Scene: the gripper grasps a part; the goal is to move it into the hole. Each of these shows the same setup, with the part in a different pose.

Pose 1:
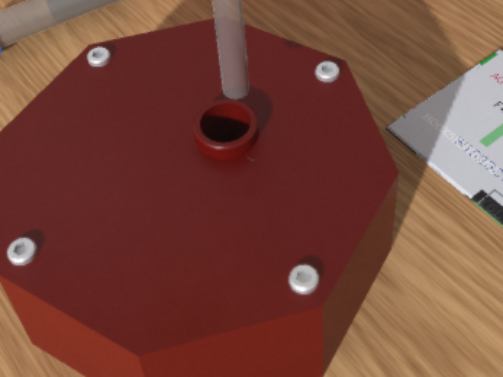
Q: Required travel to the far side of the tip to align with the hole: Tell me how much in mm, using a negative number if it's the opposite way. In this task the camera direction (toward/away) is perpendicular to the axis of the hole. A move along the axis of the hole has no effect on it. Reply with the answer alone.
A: +0.5

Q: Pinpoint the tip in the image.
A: (236, 89)

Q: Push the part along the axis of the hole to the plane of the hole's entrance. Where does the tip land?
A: (239, 122)

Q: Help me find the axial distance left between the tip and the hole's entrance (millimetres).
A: 13.3 mm

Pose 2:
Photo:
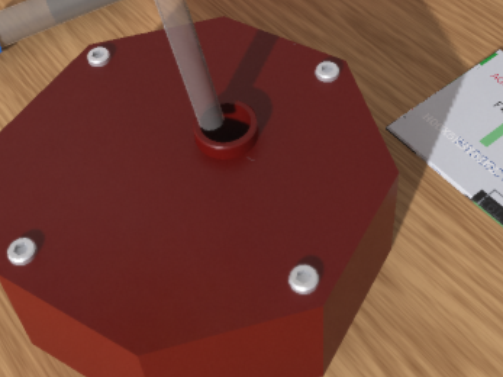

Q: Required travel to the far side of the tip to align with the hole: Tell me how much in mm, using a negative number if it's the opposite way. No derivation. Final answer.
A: -1.1

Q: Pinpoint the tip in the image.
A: (211, 119)

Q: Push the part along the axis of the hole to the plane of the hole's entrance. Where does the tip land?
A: (211, 121)

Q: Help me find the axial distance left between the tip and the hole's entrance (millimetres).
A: 0.6 mm

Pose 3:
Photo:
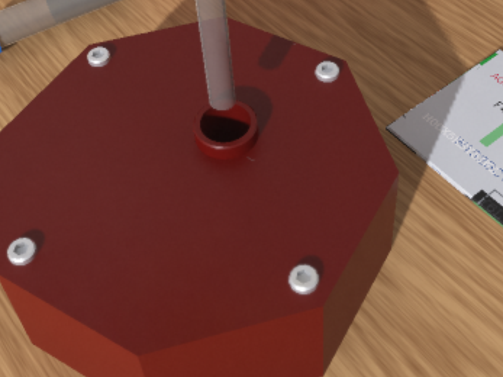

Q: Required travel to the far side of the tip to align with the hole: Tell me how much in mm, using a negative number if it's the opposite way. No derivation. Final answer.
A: 0.0

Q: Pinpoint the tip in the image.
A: (222, 100)

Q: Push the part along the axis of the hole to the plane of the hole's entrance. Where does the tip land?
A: (225, 122)

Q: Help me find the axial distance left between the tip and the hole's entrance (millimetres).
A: 9.0 mm

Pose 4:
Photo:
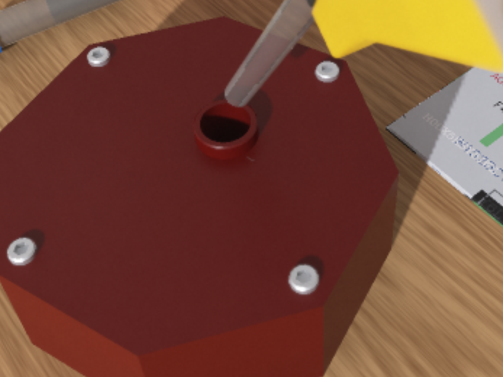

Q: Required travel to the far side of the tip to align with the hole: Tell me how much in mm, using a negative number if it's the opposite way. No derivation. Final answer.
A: +2.5

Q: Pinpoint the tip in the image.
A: (238, 93)

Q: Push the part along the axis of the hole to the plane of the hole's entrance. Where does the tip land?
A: (241, 127)

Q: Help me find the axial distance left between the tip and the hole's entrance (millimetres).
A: 13.6 mm

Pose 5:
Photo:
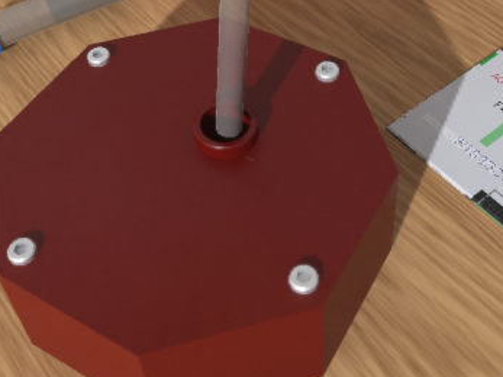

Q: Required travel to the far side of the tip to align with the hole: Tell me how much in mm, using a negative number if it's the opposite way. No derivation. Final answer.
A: +4.3

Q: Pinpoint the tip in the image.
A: (228, 127)

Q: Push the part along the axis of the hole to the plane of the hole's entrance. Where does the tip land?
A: (229, 133)

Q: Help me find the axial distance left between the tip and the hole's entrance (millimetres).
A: 2.7 mm

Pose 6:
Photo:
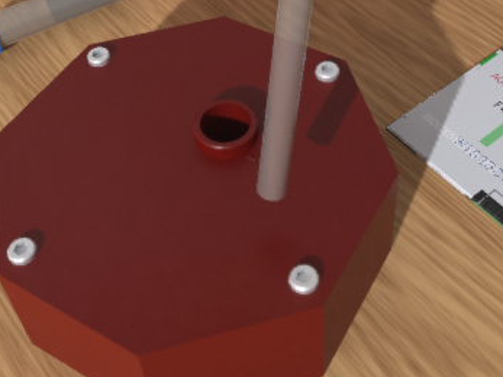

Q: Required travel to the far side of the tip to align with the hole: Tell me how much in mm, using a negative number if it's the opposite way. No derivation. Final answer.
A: +30.6

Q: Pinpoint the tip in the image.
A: (271, 190)

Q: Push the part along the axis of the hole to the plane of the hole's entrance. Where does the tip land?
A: (273, 211)

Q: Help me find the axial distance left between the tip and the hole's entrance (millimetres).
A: 8.8 mm

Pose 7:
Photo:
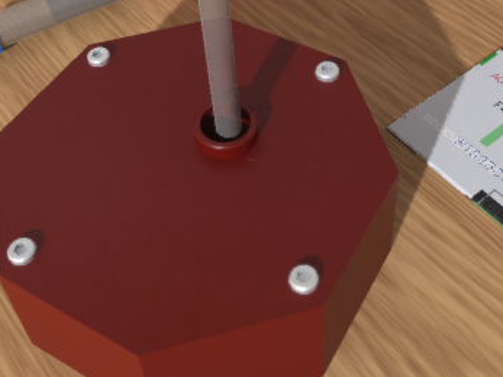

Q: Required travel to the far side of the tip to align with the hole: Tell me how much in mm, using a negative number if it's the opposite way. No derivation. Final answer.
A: +2.1

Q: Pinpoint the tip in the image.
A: (228, 127)

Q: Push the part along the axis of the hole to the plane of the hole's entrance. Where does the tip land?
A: (228, 128)

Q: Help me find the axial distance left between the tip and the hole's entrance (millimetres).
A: 0.2 mm

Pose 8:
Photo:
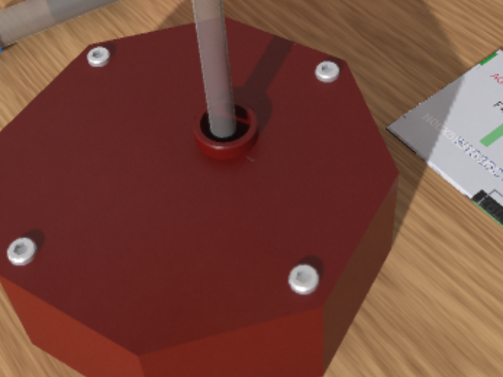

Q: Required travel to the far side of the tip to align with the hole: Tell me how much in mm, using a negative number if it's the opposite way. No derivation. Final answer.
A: +1.8

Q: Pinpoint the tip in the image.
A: (223, 127)

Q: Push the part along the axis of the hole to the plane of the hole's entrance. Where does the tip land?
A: (223, 127)

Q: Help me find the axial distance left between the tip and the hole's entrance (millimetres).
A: 0.2 mm
